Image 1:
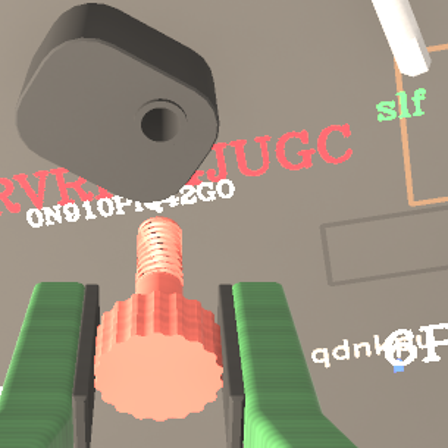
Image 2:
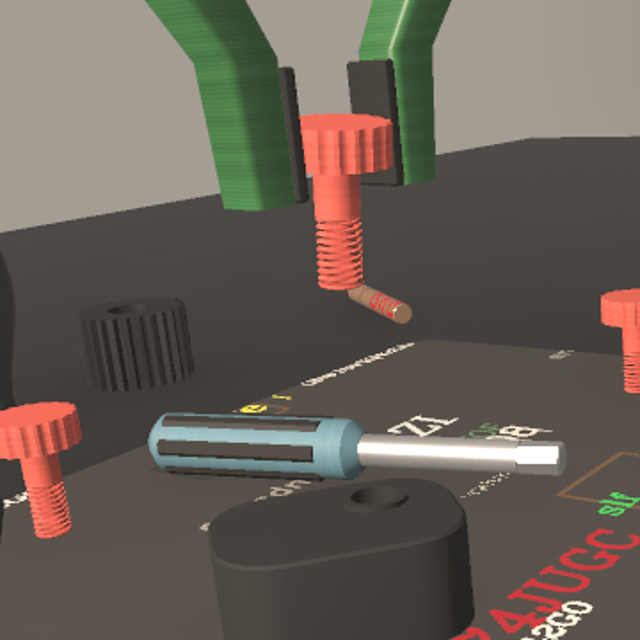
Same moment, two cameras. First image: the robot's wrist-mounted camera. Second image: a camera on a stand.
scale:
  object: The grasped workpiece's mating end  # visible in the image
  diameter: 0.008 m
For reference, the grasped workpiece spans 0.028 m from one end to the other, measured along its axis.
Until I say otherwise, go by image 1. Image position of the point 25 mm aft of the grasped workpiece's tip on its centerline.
(158, 361)

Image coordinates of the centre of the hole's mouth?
(160, 124)

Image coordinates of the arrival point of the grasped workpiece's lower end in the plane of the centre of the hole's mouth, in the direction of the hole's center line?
(159, 114)

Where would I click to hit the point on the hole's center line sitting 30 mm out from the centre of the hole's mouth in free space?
(160, 211)

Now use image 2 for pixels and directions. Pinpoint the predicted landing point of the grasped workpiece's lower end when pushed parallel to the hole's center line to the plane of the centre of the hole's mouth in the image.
(364, 492)

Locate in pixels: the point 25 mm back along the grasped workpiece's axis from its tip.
(334, 138)

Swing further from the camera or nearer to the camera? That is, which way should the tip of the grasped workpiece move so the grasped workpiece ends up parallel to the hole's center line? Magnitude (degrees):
nearer, 5°

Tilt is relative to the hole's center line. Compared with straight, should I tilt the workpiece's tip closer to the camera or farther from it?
Closer to the camera.

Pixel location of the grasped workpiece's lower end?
(341, 284)

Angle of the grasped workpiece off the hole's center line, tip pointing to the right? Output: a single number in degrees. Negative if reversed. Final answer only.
-4

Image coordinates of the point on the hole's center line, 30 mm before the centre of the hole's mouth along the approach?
(357, 335)

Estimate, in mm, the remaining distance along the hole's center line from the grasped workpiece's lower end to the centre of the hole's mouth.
38.8 mm

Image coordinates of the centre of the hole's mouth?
(374, 495)

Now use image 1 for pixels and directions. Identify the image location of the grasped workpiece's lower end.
(159, 232)

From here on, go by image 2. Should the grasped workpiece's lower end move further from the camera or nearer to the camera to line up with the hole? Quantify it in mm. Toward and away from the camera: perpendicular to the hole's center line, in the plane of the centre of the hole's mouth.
nearer, 1.9 mm

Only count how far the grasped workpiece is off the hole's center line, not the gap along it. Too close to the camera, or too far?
Too far.

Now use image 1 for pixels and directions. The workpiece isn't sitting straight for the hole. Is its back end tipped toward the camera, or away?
Away
